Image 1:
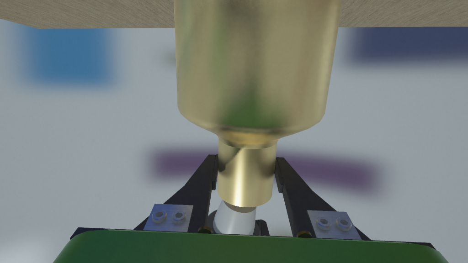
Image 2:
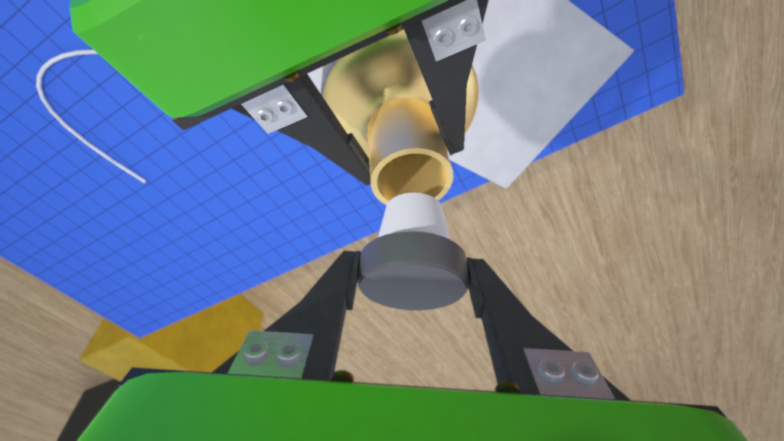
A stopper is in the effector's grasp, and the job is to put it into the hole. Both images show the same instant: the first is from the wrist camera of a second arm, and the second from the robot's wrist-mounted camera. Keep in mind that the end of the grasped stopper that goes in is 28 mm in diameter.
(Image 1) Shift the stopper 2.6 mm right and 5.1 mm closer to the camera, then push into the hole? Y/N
No. Tilt the stopper's back end 10° right and 4° closer to the camera, pivoting on its leading end. Then make that move, and slide it straight in.
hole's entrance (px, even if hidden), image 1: [244, 190]
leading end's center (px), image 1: [240, 200]
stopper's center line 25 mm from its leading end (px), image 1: [232, 229]
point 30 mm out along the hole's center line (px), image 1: [242, 230]
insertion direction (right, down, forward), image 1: [0.03, -0.95, -0.32]
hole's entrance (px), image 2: [412, 181]
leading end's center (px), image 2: [414, 210]
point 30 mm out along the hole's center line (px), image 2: [421, 237]
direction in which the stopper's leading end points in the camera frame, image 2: [0.06, -0.83, 0.56]
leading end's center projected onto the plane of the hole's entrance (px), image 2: [411, 191]
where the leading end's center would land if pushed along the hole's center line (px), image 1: [240, 186]
